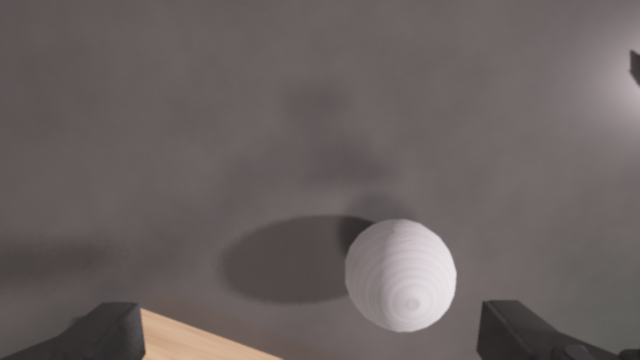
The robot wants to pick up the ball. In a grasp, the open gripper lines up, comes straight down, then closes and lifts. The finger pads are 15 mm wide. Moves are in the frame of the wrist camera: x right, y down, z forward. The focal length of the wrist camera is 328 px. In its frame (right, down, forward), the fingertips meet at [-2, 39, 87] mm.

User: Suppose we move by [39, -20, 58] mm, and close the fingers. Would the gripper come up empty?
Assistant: Yes.

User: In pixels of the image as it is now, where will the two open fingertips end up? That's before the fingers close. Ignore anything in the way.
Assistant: [304, 222] and [503, 221]

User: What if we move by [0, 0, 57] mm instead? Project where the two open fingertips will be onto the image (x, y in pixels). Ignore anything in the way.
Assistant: [213, 269] and [416, 268]

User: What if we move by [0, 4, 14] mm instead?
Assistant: [168, 321] and [456, 319]

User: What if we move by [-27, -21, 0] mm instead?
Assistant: [39, 247] and [376, 246]

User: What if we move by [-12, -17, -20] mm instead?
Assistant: [29, 288] and [467, 286]
